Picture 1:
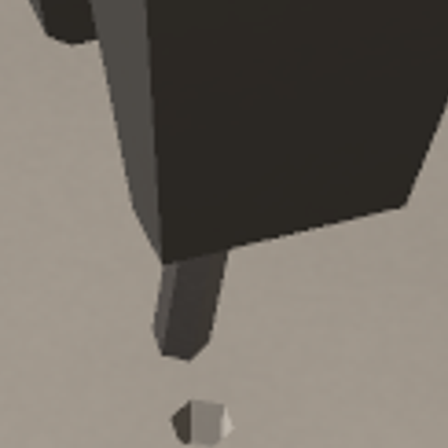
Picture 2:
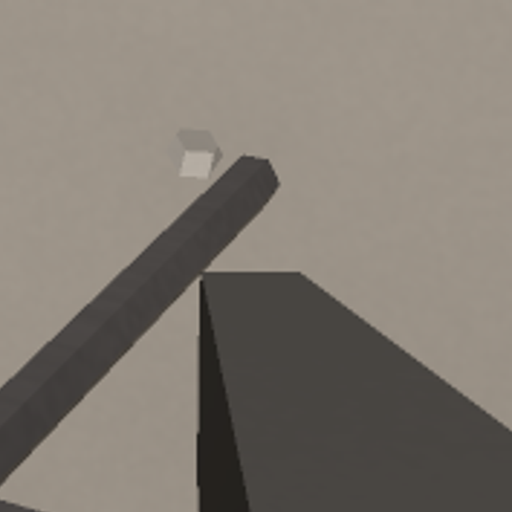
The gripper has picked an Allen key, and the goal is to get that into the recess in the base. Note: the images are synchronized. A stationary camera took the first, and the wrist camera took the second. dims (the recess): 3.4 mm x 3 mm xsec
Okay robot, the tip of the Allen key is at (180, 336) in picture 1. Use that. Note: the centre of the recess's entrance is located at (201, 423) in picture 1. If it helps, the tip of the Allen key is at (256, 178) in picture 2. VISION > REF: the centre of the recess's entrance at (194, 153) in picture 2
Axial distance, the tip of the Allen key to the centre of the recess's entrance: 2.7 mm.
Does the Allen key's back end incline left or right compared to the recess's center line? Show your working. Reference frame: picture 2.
Tip at (256, 178)
30 mm back along its center line: (15, 420)
If it were straight, that would be at (212, 468)
The difference has a component of 203.2 px left
At about 23.25 px/mm, that's 203.2 / 23.25 = 8.7 mm
Its back end leans asin(8.7 / 30) = 17° that way, so its tip points right
Answer: Left

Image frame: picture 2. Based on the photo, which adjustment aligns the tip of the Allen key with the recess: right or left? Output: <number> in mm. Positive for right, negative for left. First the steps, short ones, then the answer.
Tip at (256, 178), recess at (194, 153)
Gap along the axis ≈ 2.7 mm
Pushed straight in, it lands at (259, 159)
Its miss has a component of 64.6 px right
Scale that way ≈ 17.12 px/mm
Offset = 64.6 / 17.12 = 3.8 mm
Answer: -3.8
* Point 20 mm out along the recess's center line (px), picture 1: (204, 169)
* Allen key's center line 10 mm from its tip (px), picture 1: (195, 260)
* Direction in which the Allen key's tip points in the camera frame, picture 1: [-0.08, 0.37, 0.93]
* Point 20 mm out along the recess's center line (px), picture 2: (156, 315)
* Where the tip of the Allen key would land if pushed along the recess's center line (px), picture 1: (180, 369)

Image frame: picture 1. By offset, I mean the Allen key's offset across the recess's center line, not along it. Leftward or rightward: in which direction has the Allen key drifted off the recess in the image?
Leftward

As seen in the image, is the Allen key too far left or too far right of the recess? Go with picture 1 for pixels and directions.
Too far left
